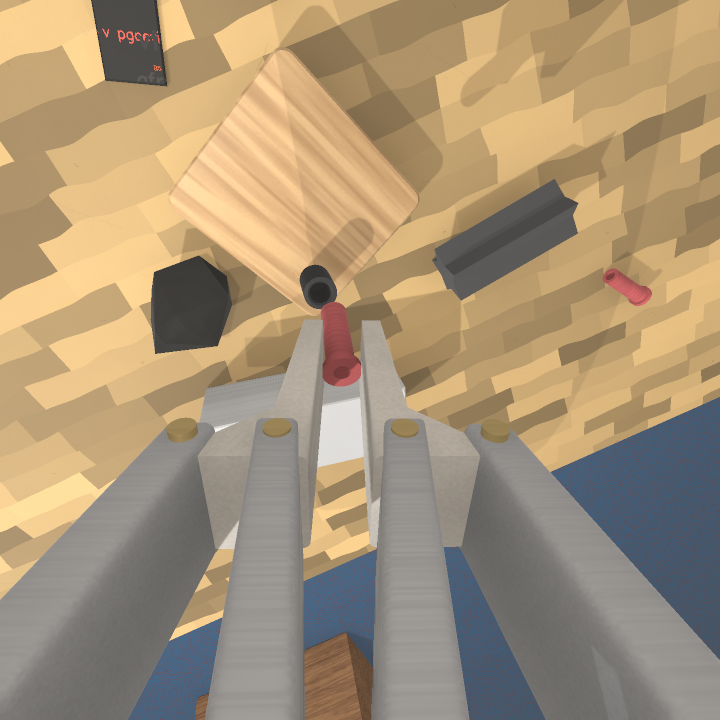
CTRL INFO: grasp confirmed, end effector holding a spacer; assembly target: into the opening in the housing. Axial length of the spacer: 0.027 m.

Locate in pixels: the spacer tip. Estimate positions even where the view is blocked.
(333, 312)
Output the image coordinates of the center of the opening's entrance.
(320, 293)
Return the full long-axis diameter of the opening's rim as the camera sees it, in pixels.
22
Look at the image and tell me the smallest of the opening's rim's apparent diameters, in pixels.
21
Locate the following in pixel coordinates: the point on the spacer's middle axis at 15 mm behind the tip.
(337, 343)
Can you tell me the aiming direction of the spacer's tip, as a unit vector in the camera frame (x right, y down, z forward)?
[-0.13, -0.69, 0.71]
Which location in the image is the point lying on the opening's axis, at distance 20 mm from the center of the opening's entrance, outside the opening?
(328, 311)
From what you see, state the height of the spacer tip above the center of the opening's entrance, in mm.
31.2
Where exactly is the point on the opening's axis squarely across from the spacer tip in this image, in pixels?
(333, 323)
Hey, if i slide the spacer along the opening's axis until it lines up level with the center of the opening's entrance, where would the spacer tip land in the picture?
(320, 283)
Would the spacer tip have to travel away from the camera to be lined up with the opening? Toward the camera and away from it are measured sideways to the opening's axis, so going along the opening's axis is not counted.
yes
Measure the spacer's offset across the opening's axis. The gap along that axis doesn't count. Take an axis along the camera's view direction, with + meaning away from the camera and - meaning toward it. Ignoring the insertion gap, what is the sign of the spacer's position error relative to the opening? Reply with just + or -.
-
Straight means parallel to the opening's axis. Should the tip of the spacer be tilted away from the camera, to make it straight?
Yes
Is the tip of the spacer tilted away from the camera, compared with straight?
No
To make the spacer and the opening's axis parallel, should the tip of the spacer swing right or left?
left
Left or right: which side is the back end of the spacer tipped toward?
Left
